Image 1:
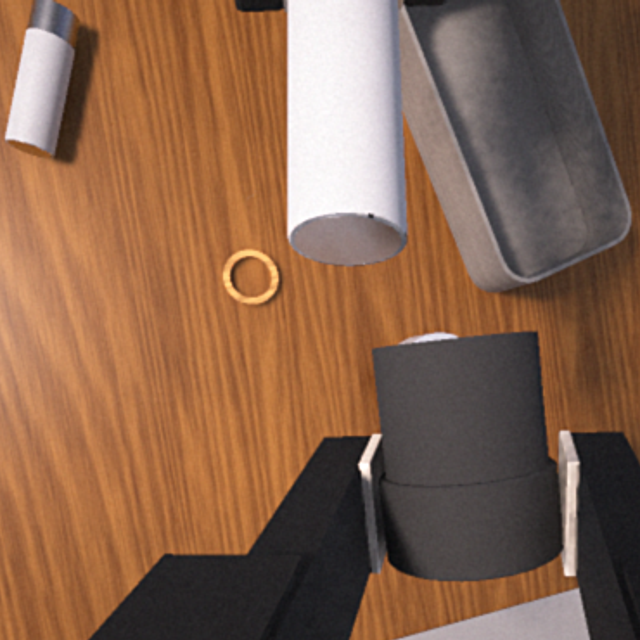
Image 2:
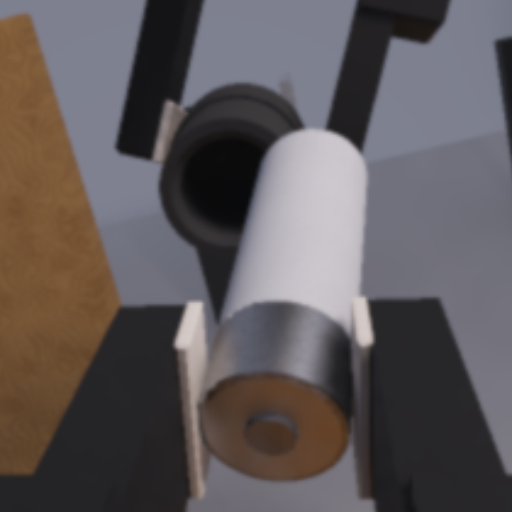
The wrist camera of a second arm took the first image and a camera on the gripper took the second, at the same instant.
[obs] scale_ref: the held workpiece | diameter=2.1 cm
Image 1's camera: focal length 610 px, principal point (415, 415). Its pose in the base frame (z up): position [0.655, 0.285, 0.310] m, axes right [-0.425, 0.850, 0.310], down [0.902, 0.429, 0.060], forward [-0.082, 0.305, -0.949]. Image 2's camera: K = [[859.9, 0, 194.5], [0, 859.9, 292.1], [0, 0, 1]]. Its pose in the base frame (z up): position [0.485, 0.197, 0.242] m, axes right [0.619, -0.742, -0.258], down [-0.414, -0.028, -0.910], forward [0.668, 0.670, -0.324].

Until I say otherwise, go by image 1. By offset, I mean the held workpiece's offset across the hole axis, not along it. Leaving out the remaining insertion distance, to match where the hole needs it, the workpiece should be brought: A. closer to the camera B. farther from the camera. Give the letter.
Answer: B
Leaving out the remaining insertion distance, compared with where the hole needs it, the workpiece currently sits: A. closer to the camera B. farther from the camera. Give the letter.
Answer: A
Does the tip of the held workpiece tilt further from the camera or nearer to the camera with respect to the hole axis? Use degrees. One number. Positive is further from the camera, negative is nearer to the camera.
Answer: -15
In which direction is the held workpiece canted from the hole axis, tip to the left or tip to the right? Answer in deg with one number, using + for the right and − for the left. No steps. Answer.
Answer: -4
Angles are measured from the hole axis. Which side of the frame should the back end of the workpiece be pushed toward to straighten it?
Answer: Left
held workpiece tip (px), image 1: (348, 242)
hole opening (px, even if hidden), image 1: (453, 340)
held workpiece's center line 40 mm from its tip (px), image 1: (344, 45)
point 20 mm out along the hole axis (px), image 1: (443, 236)
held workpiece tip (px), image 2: (312, 177)
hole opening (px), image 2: (229, 190)
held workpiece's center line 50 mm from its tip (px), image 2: (286, 336)
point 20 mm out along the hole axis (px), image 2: (221, 215)
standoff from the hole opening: 18.9 mm
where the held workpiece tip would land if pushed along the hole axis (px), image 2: (312, 155)
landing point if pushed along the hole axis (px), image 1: (360, 349)
